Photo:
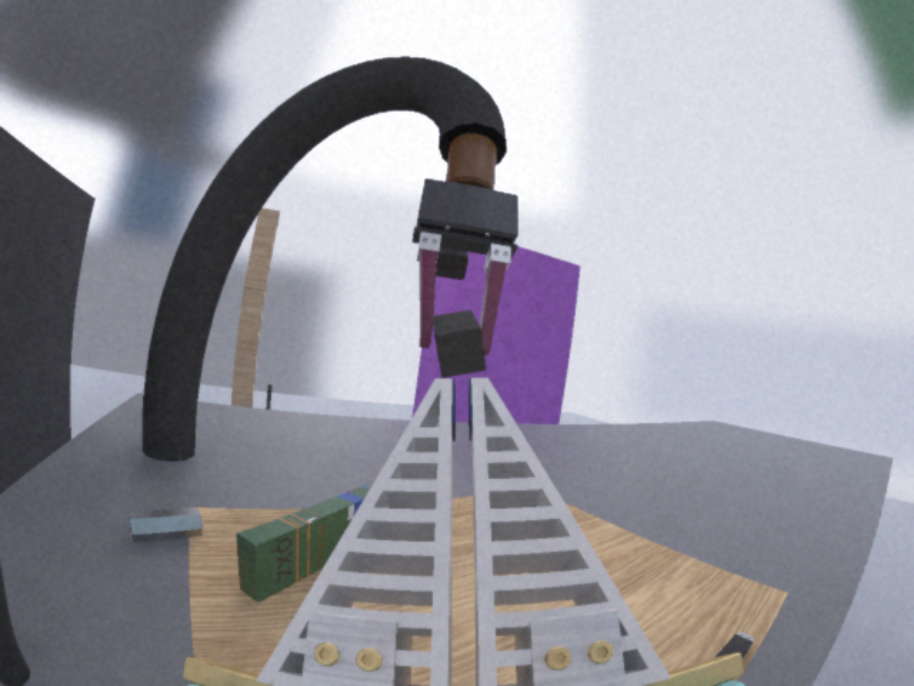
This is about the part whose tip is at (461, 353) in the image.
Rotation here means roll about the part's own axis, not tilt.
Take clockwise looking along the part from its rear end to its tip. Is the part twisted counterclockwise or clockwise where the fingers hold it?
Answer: clockwise

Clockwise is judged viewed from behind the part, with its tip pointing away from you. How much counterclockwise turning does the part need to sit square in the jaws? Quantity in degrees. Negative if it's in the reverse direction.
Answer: 18
